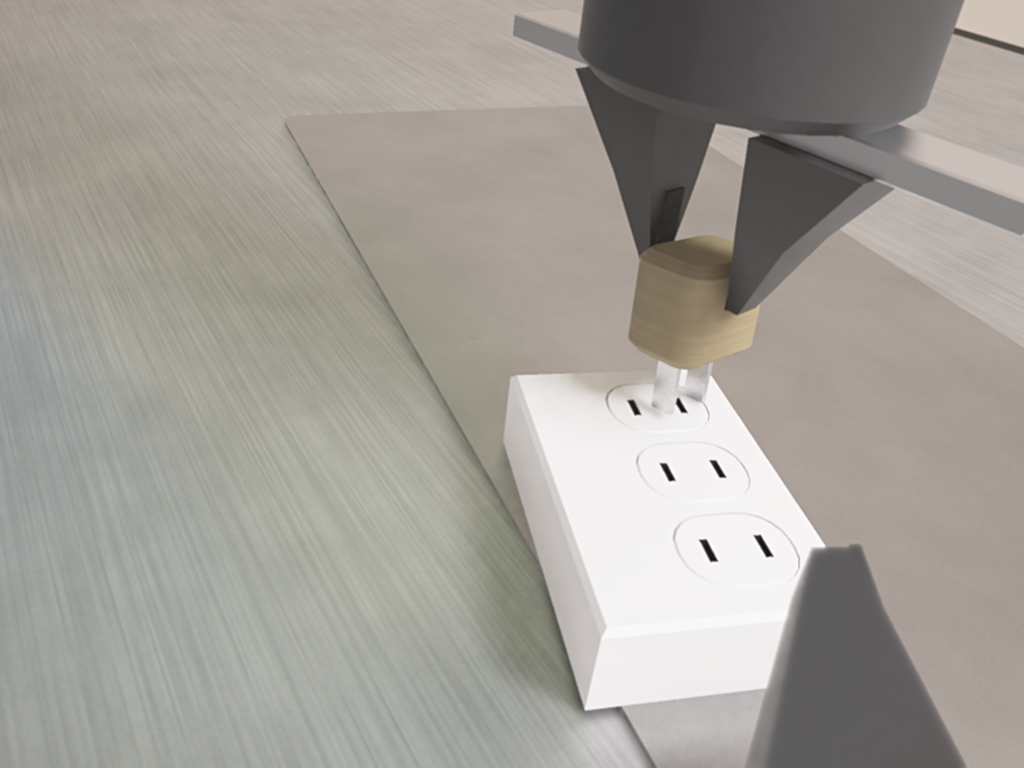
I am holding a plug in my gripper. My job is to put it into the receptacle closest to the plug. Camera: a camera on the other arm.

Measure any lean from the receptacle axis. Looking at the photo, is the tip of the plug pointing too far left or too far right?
It's pointing too far right.
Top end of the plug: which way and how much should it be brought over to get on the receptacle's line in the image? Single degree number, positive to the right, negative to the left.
3.1°
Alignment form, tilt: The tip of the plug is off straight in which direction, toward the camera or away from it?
The tip is off straight by 7.6° toward the camera.
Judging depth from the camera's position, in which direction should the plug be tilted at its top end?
Toward the camera's position
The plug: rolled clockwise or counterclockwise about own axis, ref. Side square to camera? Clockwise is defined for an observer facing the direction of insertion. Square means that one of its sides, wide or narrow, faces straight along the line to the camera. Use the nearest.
Clockwise
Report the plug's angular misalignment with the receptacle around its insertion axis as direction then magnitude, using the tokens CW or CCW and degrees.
CCW 27.9
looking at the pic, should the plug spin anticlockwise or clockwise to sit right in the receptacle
clockwise
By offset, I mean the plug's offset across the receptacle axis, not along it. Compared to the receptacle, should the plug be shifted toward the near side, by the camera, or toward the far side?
Toward the near side, 1.7 mm.
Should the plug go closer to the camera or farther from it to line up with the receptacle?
Closer
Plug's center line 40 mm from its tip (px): [705, 256]
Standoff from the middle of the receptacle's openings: 1.0 mm
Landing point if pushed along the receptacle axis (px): [677, 407]
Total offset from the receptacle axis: 5.3 mm
